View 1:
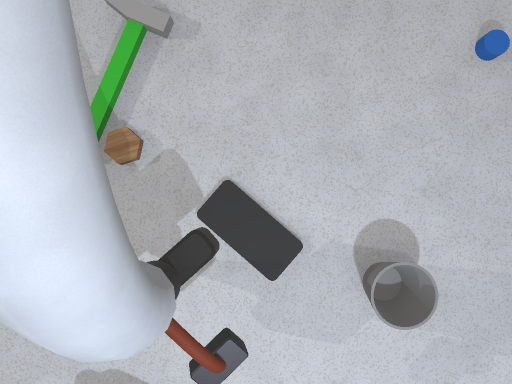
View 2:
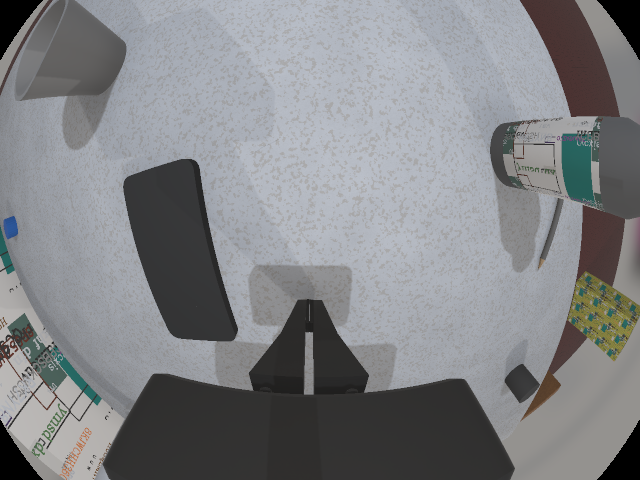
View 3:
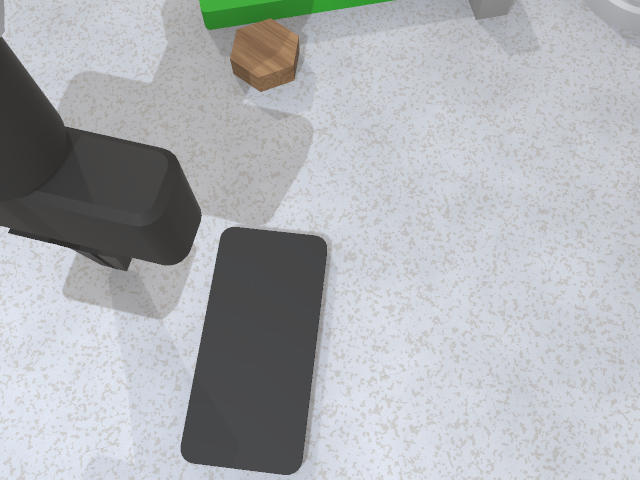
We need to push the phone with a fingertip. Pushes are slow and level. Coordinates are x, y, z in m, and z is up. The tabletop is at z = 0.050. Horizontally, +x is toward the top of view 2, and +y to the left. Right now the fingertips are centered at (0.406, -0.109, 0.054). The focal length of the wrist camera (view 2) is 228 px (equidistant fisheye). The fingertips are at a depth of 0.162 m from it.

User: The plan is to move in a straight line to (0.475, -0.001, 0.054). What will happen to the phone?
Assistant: It slides, and turns counterclockwise by about 30° (seen from above).

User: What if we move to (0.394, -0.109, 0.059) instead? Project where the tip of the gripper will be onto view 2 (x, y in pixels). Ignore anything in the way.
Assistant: (310, 320)

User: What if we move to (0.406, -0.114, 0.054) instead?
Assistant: (317, 303)

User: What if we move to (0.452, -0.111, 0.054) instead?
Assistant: (312, 244)
